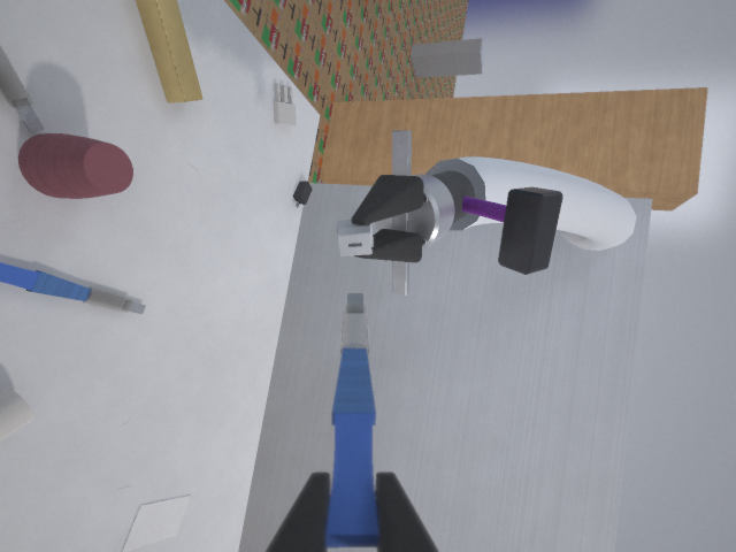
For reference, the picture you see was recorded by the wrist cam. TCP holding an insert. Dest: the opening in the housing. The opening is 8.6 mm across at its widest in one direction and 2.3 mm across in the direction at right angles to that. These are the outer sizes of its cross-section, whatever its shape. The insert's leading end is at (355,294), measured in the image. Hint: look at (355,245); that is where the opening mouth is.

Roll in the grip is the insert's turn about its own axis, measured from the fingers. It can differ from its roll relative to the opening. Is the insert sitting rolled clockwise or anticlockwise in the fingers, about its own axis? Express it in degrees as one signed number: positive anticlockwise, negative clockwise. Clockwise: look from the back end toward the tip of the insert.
0
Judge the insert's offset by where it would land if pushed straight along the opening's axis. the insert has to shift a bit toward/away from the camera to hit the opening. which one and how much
toward, 1.2 mm
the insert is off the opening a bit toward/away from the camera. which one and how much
away, 1.2 mm
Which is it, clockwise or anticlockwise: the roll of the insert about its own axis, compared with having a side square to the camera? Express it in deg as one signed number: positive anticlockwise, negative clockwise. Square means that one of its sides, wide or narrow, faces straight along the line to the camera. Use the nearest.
0
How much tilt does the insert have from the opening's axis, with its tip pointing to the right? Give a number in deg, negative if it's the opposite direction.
0
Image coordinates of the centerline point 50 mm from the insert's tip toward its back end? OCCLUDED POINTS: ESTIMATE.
(354,359)
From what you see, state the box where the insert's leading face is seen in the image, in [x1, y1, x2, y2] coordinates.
[348, 293, 361, 295]
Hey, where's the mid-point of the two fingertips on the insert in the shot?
(353,482)
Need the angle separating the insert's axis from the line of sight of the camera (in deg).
29°
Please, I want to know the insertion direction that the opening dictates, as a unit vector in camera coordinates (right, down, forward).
[-0.02, -0.44, 0.90]
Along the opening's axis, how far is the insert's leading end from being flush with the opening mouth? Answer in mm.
63.6 mm
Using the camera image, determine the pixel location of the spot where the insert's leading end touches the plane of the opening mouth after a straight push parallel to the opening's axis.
(356,246)
